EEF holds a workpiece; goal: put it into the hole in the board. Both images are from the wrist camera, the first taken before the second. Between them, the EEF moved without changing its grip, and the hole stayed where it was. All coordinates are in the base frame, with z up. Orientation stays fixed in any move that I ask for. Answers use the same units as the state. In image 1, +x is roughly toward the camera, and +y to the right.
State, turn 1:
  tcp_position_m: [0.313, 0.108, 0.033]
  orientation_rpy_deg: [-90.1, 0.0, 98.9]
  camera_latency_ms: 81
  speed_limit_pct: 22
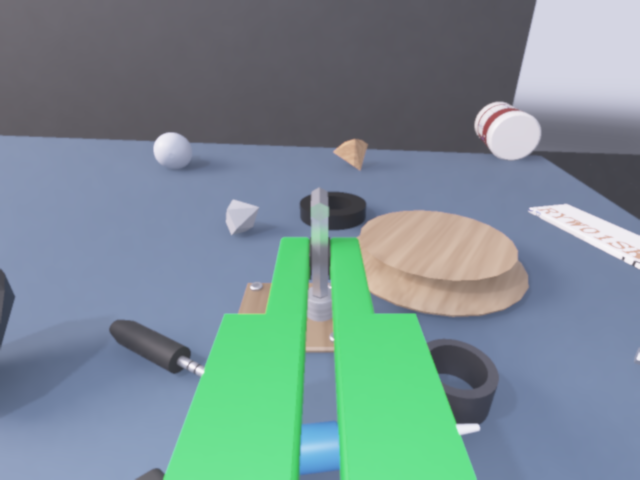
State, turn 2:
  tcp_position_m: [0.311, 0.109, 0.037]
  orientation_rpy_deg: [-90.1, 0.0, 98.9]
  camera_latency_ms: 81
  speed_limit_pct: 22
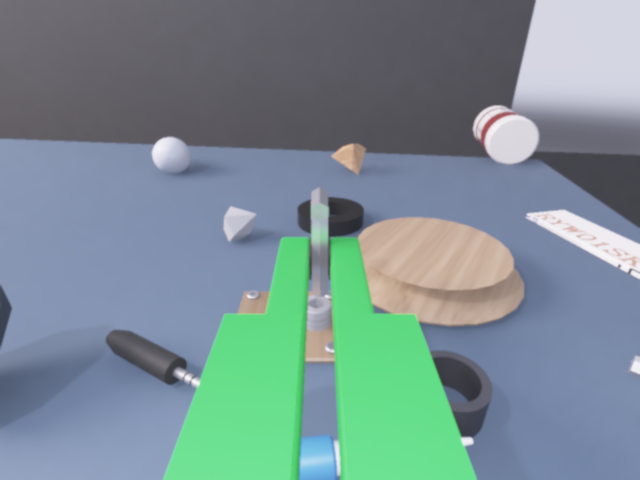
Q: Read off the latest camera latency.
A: 81 ms

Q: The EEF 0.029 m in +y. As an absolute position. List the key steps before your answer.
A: Now at [0.311, 0.109, 0.037]
Move by [0.000, 0.029, 0.000]
x: 0.311 + 0.000 = 0.311
y: 0.109 + 0.029 = 0.138
z: 0.037 + 0.000 = 0.037
=> [0.311, 0.138, 0.037]

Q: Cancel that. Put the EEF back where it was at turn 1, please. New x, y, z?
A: [0.313, 0.108, 0.033]
